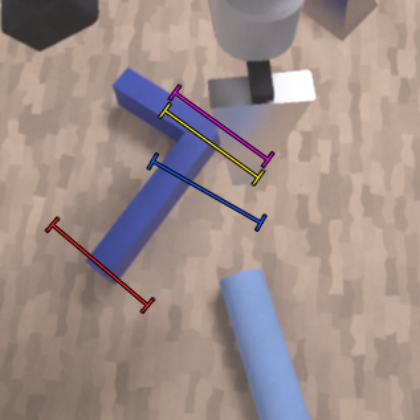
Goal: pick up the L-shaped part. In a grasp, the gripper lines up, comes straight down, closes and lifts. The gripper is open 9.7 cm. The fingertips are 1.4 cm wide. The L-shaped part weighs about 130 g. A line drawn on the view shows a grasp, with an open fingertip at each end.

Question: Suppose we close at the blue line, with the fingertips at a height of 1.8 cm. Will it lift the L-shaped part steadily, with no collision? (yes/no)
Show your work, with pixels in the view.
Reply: Open fingertips: [152, 161] and [260, 222]
Way in: clear.
The fingers overlap it by 1.6 cm from their tips.
Width at the pads: 2.0 cm
Once gripped, the pads press on it head-on.
Weight: about 130 g
Center of mass: [158, 166], 1.6 cm horizontally from the middle of where it's gripped
The pads can hold that.
Answer: yes
